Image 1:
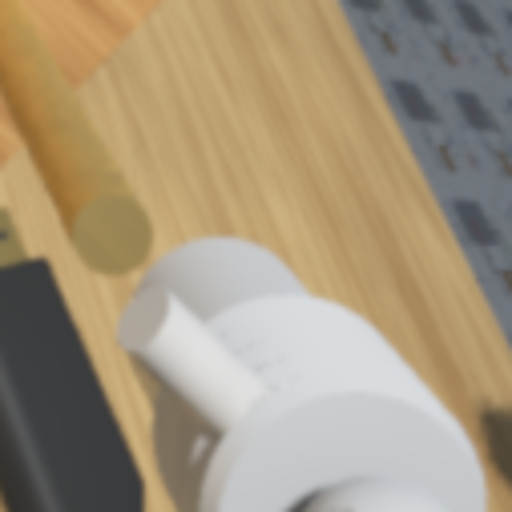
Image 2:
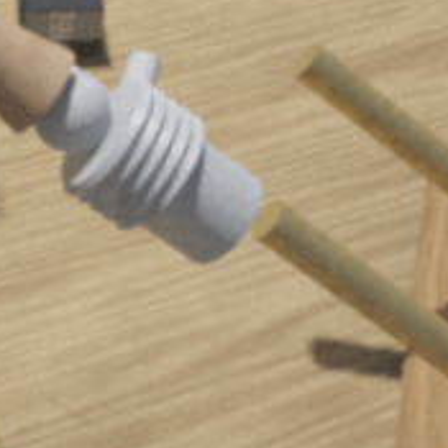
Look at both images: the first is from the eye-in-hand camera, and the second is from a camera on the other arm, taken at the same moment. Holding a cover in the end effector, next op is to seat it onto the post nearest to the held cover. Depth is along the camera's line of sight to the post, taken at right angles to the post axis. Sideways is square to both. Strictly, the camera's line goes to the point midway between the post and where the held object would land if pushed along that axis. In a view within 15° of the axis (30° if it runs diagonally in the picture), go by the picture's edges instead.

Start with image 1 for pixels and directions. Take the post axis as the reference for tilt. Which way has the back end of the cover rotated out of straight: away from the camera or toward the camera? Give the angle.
Away from the camera, 2°
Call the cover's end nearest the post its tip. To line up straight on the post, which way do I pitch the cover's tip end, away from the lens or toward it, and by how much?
Away from the lens, 2°
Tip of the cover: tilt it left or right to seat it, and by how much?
Right by 2°
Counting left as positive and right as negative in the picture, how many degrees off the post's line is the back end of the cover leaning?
-2°
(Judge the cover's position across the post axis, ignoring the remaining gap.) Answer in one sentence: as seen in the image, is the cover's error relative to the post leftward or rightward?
Its error is rightward.
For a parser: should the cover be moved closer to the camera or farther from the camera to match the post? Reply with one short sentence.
It should be moved closer to the camera.
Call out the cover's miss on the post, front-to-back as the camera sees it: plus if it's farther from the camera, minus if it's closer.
+6.9 mm
